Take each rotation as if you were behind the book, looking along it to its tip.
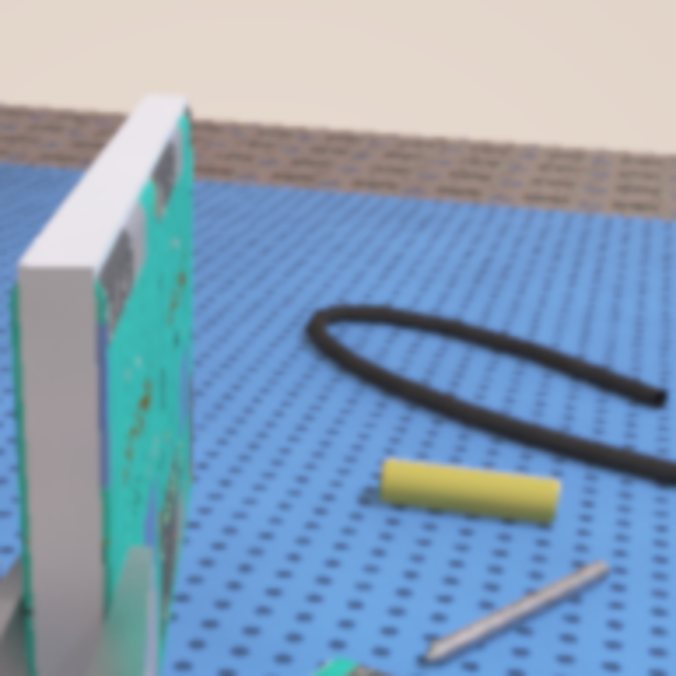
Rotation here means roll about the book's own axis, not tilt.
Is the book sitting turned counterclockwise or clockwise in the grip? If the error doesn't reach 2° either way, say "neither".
clockwise
